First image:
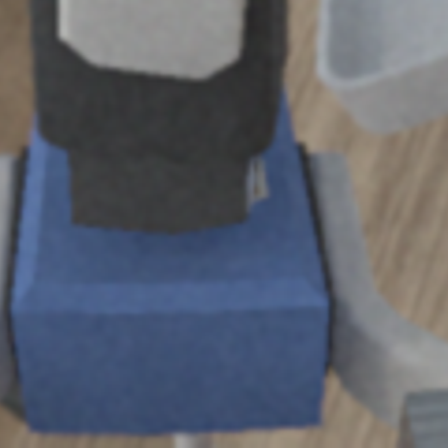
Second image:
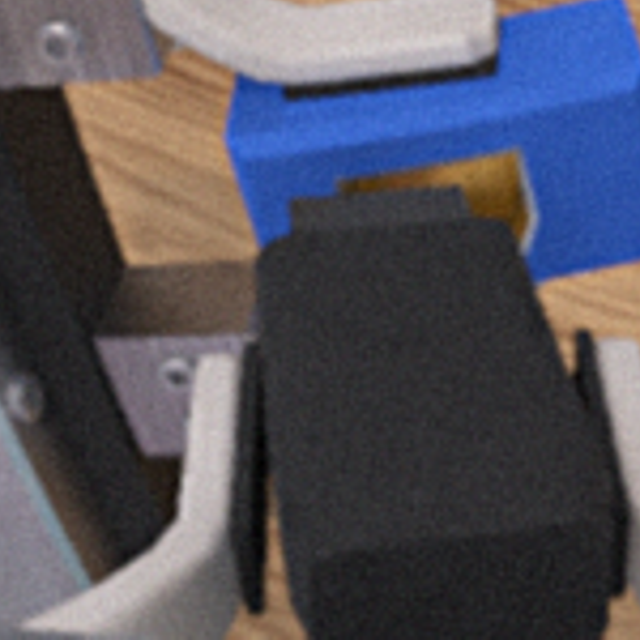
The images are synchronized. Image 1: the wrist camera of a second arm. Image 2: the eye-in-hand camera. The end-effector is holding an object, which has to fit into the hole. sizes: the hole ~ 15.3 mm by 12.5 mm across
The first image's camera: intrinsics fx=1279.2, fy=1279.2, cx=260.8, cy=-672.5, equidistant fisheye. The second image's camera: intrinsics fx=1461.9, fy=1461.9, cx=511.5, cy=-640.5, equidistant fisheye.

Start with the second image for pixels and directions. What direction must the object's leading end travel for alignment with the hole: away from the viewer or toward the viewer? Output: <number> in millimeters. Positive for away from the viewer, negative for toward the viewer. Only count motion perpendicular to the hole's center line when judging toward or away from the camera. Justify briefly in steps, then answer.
The second image: tip at (378,245), hole at (442,224)
The first image: tip at (173,182), hole at (174,156)
Let g be the gap along the axis, d the offset away from the second image's camera, and s the offset to the right in the second image
s ≈ -5.7 mm
In the second image it looks 1.7 mm out along the axis: 0.58 g + 0.82 d + 0.03 s = 1.7
In the first image it looks -2.1 mm out along the axis: 0.79 g - 0.11 d + 0.61 s = -2.1
Solving: g = 1.9 mm, d = 1.0 mm
Final answer: -1.0
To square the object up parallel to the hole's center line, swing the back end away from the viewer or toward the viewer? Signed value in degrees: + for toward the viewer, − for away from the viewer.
-1
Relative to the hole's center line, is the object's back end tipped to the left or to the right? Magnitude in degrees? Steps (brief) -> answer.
Tip at (378,245)
30 mm back along its center line: (428,468)
If it were straight, that would be at (379,476)
The difference has a component of 49.7 px to the right
At about 14.4 px/mm, that's 49.7 / 14.4 = 3.5 mm
Its back end leans asin(3.5 / 30) = 7° that way, so its tip points to the left
Final answer: Right, 7°
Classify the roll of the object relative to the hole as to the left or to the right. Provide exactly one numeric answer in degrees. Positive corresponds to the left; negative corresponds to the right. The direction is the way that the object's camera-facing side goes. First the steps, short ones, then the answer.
Across its tip, its midline runs from (292,251) to (463,236)
Matched to the hole, that would run from (295,262) to (461,225)
So it's rolled about 10° to the right
Final answer: -10
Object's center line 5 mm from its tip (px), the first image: (171,128)
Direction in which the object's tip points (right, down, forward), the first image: [0.00, 0.99, -0.10]
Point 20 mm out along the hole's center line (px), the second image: (453,364)
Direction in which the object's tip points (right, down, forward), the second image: [-0.19, 0.00, 0.98]
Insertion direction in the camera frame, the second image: [-0.08, -0.02, 1.00]
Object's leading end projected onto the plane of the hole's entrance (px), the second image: (378,233)
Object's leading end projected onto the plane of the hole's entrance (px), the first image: (174,200)
